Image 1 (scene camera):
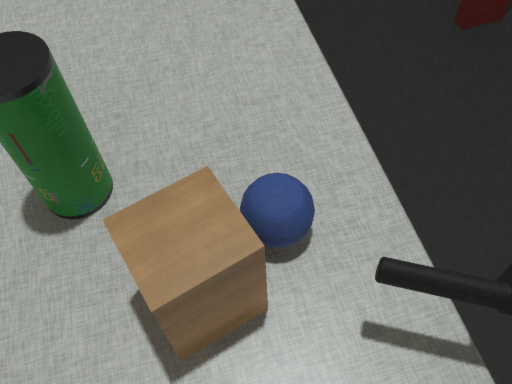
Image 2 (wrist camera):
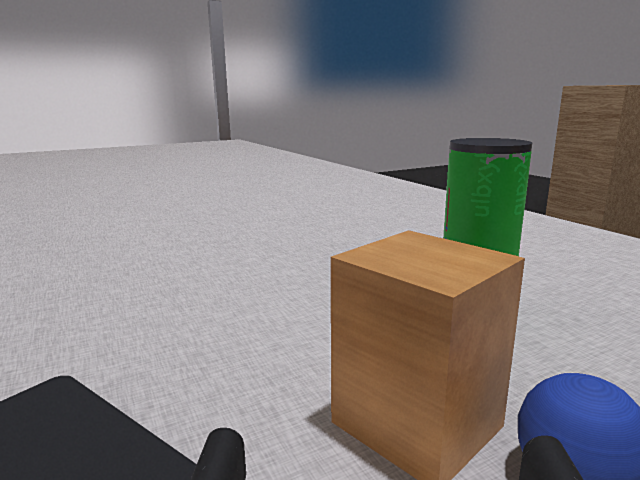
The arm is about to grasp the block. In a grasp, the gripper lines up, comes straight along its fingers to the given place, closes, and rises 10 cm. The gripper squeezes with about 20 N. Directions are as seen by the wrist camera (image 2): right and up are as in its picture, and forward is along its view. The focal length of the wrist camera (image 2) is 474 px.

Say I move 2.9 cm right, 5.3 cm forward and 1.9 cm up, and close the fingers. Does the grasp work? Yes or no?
No
